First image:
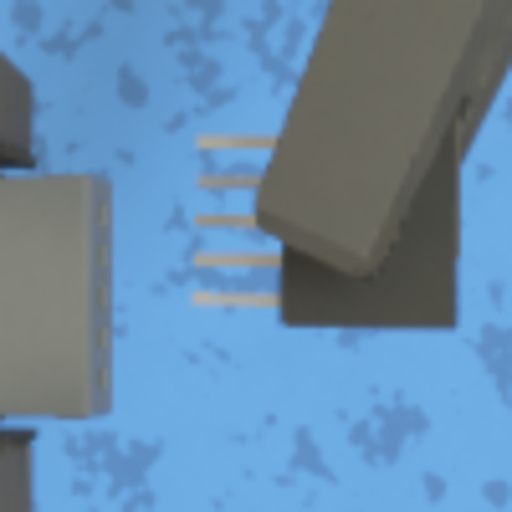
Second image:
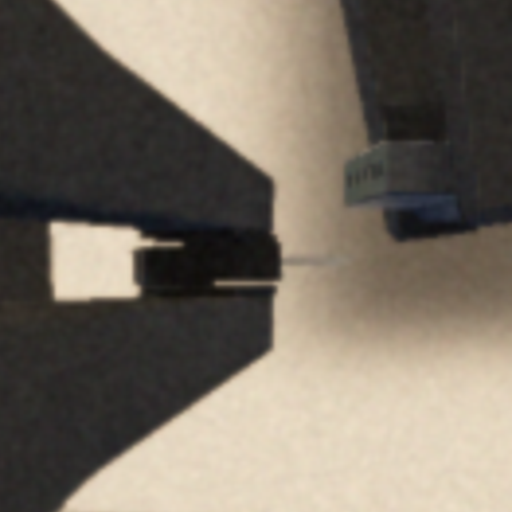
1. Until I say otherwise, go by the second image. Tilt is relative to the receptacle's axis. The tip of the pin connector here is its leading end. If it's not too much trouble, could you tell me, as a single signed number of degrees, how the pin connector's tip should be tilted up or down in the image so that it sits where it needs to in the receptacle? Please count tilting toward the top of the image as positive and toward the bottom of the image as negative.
-2°
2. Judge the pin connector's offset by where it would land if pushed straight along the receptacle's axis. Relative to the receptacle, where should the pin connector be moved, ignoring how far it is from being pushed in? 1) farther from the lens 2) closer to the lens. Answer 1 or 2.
1
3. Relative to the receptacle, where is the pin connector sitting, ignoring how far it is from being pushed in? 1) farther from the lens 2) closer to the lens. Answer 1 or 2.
2
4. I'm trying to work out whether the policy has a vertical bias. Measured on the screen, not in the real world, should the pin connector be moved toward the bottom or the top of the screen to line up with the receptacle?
Top
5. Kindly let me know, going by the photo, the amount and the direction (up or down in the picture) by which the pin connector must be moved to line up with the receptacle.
Up, 10.3 mm
